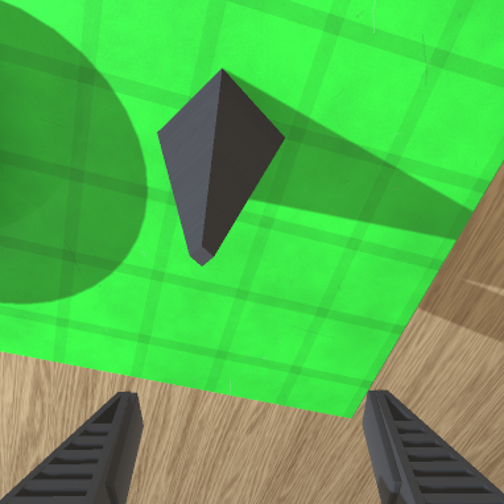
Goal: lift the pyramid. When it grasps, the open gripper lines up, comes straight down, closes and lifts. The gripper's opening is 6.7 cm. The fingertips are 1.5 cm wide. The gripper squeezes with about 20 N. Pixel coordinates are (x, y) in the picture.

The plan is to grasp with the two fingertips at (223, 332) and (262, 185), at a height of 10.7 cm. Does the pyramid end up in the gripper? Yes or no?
No
